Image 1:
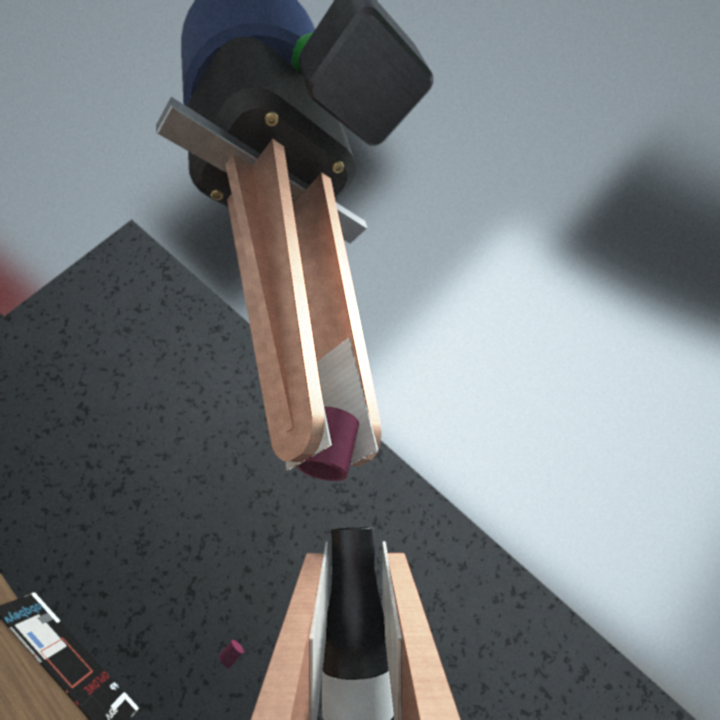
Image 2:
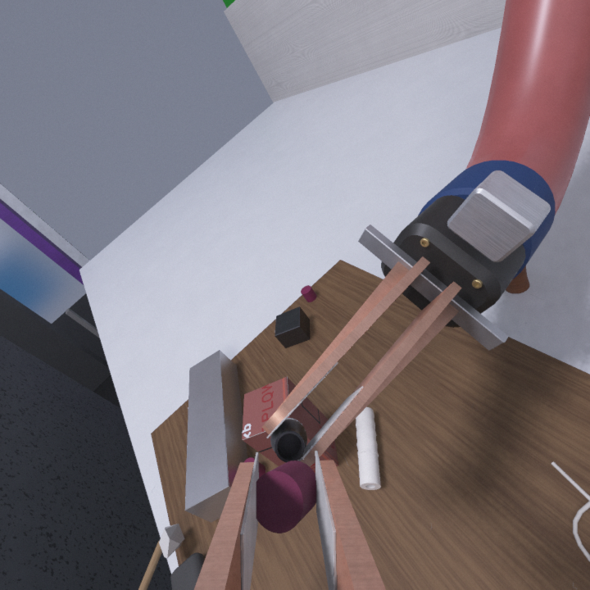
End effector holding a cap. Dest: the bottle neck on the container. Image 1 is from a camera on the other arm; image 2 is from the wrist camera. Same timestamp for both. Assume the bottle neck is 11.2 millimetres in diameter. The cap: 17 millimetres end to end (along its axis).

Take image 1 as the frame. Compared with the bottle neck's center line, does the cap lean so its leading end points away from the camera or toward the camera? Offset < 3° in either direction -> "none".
toward

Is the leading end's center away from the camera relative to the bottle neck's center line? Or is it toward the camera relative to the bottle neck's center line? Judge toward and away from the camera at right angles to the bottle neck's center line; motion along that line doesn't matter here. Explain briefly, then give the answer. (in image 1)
Leading end at (321, 470), bottle neck at (352, 528)
Gap along the axis ≈ 15.4 mm
Pushed straight on, it lands at (321, 528)
Its miss has a component of 0.8 px away from the camera
Scale that way ≈ 0.12 px/mm
Offset = 0.8 / 0.12 = 6.7 mm
Answer: away

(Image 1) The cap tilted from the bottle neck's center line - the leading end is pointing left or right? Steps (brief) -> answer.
Leading end at (321, 470)
10 mm back along its center line: (329, 439)
If it were straight, that would be at (320, 436)
The difference has a component of 8.5 px right
At about 3.4 px/mm, that's 8.5 / 3.4 = 2.5 mm
Its rear end leans asin(2.5 / 10) = 14° that way, so its leading end points left
Answer: left

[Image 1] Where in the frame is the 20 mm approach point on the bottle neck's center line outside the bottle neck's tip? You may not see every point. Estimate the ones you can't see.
(350, 450)

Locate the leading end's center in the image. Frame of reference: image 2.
(296, 486)

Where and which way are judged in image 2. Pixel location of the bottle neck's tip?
(289, 446)

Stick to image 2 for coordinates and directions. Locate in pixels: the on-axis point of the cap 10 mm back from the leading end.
(285, 494)

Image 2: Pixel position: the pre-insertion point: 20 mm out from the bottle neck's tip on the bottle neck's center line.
(290, 454)

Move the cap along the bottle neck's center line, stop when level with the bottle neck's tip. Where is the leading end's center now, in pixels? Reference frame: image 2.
(295, 476)

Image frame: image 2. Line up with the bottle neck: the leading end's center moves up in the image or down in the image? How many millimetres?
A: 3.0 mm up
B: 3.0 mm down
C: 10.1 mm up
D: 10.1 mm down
C

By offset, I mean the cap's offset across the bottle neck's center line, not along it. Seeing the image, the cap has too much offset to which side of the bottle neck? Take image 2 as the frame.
The right

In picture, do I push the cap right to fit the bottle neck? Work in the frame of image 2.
No
